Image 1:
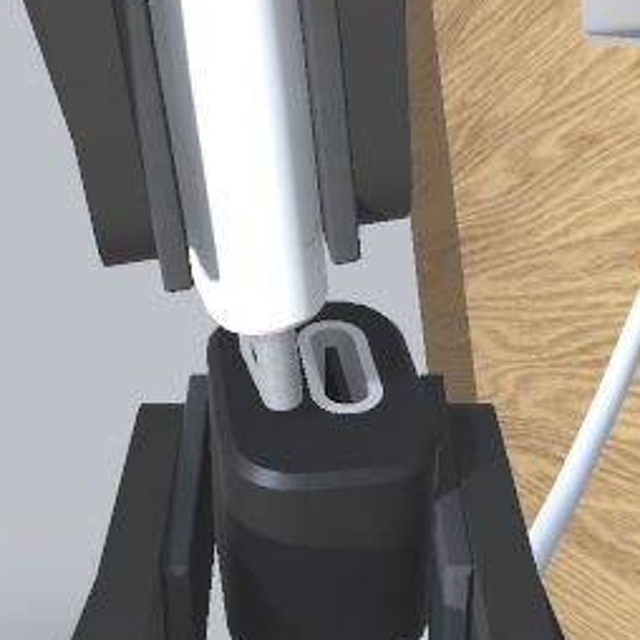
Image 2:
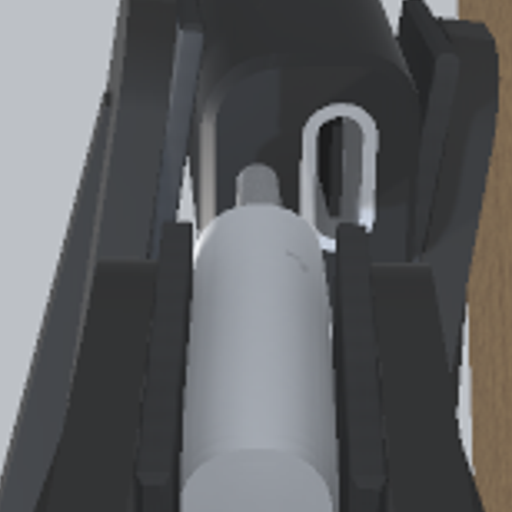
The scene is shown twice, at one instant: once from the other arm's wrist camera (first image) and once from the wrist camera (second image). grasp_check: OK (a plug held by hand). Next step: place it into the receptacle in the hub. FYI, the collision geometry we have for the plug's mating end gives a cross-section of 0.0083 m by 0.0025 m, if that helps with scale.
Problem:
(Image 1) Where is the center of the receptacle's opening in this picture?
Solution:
(339, 365)

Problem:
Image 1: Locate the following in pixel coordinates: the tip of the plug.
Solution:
(271, 374)

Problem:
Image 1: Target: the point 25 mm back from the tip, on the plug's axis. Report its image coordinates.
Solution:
(223, 18)

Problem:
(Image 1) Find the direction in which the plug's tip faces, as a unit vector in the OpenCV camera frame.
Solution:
[0.10, 0.85, 0.51]

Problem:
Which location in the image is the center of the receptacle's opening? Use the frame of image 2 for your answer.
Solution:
(338, 178)

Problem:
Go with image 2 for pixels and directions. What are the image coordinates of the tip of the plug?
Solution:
(263, 220)

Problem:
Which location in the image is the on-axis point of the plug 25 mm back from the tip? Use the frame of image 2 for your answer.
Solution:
(261, 476)

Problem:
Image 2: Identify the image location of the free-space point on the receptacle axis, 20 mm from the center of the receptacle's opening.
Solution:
(389, 359)

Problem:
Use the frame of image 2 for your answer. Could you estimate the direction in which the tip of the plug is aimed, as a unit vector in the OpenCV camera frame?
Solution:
[0.00, -0.42, 0.91]

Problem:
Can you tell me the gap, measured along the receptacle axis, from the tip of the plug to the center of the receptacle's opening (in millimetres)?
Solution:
1 mm

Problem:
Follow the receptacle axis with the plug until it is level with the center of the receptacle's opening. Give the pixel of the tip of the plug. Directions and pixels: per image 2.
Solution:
(261, 210)

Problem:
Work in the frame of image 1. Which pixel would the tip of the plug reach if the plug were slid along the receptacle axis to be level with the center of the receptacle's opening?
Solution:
(271, 390)

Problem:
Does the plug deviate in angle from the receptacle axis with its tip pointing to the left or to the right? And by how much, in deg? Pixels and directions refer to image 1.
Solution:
Right, 5.6°

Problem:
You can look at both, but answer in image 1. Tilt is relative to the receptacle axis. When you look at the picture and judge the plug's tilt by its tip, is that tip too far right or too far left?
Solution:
The tip is too far right.

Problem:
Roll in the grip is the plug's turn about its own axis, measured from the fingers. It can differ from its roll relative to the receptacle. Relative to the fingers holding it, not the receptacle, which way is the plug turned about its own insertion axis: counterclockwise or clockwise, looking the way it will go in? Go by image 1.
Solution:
Counterclockwise

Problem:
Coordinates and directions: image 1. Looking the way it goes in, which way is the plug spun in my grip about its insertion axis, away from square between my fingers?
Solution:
Counterclockwise

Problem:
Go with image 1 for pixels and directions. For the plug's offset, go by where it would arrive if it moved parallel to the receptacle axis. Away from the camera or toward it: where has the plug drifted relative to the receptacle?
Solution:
Toward it

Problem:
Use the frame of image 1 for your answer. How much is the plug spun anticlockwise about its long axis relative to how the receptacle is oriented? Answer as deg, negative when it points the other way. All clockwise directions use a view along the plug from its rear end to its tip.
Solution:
+8.4

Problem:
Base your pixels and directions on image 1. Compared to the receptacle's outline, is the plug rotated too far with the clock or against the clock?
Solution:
against

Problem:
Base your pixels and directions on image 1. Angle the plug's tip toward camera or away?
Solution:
toward

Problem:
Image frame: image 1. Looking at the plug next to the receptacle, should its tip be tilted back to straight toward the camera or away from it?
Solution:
Its tip should be tilted back toward the camera.
